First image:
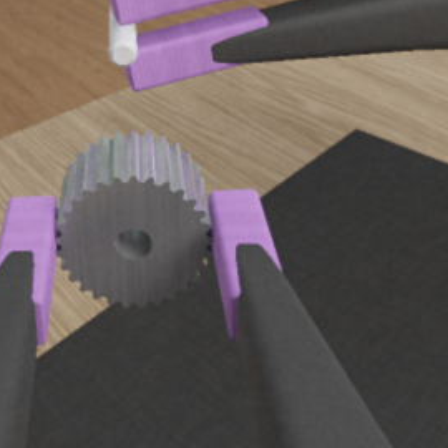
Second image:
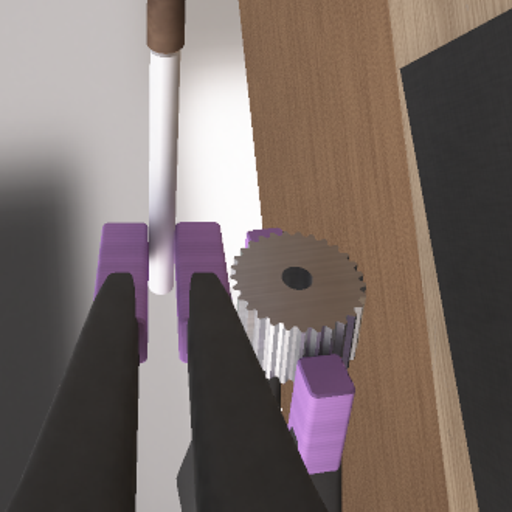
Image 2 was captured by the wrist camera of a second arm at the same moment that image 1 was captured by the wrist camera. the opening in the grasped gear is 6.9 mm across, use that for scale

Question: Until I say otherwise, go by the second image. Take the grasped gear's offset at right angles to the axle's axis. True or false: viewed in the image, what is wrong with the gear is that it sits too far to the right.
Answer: True
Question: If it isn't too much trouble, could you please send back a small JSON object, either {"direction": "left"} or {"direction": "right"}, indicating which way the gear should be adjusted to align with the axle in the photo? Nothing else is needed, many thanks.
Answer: {"direction": "left"}
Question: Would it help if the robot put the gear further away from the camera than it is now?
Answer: No
